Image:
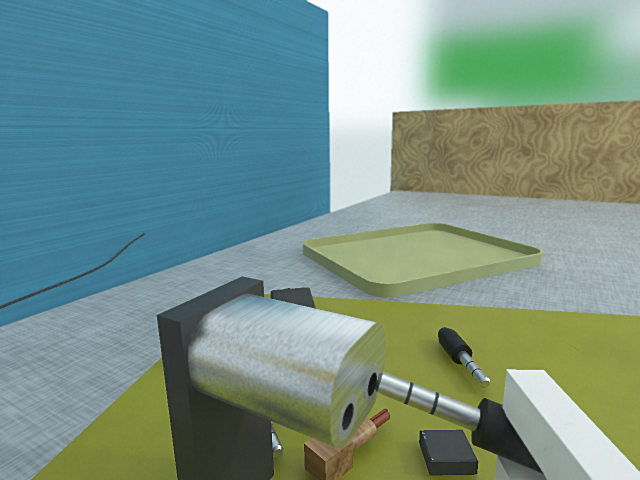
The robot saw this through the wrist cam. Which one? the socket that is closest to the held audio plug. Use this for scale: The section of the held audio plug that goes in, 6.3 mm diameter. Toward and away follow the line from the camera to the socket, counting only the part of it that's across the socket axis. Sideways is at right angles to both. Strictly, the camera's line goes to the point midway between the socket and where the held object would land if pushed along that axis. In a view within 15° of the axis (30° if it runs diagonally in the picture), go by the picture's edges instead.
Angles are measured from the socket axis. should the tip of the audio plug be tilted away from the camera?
yes
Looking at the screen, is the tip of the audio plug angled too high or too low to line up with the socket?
Too high
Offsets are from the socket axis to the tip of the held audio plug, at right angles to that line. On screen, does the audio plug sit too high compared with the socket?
Yes
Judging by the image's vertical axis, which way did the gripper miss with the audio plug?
Up
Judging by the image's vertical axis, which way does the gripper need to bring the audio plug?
Down
